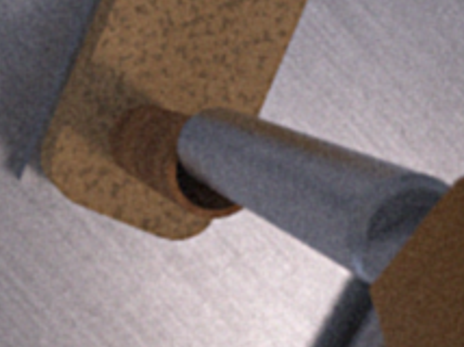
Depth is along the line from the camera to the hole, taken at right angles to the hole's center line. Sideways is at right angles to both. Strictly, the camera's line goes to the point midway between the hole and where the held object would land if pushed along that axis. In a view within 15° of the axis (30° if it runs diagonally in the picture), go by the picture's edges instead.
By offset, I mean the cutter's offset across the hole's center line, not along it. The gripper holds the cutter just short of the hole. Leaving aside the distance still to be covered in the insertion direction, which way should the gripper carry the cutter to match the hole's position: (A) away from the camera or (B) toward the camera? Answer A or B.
A
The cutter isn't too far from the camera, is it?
No, it isn't.
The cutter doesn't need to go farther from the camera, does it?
Yes, it does.
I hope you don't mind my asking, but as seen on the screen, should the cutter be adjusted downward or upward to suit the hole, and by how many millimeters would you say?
Downward, 3.8 mm
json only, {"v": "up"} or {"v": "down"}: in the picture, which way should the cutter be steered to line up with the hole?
{"v": "down"}
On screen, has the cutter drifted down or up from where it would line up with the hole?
Up
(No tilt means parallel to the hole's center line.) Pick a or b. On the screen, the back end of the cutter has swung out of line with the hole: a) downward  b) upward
a
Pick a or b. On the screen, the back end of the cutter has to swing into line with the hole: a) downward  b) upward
b
